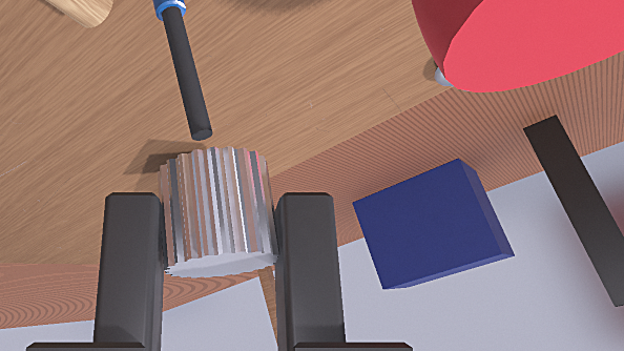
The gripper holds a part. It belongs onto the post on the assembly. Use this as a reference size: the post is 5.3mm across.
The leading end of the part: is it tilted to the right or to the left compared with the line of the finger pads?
left
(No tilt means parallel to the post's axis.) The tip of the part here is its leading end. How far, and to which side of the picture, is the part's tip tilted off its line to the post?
7° to the right
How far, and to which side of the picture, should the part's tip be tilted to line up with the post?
7° to the left
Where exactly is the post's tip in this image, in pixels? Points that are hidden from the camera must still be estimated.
(202, 135)
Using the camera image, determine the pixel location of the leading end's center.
(212, 170)
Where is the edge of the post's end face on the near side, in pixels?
(201, 130)
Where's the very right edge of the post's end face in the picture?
(212, 132)
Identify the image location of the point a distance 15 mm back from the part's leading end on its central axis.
(219, 231)
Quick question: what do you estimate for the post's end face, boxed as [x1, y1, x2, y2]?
[191, 129, 212, 140]
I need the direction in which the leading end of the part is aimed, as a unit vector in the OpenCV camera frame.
[-0.11, -0.93, 0.35]
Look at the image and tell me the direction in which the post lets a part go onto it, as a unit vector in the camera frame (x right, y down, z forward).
[-0.23, -0.91, 0.35]
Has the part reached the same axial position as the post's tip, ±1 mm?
no
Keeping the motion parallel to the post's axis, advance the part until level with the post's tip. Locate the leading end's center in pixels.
(203, 137)
